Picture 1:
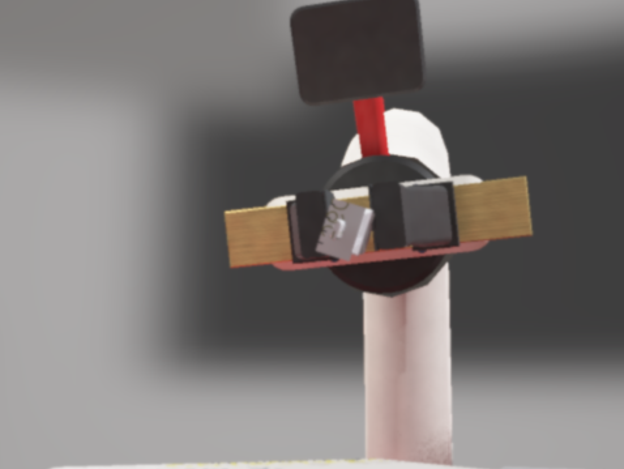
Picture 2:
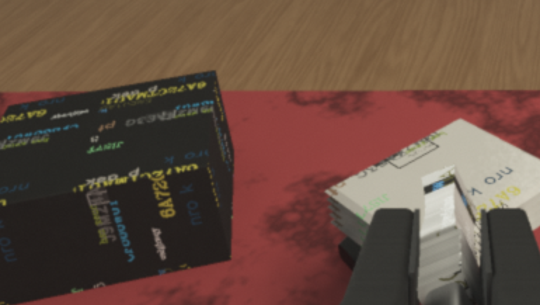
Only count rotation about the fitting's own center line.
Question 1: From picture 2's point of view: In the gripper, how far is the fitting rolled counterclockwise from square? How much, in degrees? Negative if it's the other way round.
24
